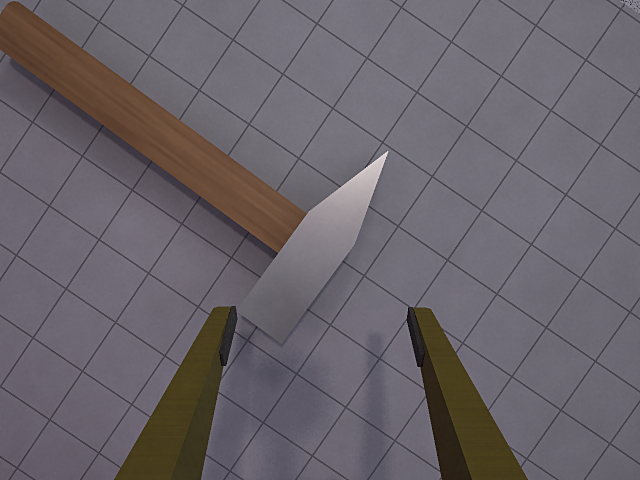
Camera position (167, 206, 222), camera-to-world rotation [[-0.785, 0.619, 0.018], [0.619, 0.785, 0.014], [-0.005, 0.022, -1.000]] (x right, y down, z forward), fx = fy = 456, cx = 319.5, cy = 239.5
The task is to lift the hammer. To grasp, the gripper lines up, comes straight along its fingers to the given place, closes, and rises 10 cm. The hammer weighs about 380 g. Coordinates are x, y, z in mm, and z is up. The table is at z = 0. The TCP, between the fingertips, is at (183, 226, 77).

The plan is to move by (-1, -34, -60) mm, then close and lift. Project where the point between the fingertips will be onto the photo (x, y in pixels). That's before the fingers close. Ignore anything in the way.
(276, 228)

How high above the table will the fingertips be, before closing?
17 mm

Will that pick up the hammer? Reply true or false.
false

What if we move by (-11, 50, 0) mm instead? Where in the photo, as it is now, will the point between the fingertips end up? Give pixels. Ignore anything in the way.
(447, 414)

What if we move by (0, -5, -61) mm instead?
(315, 279)
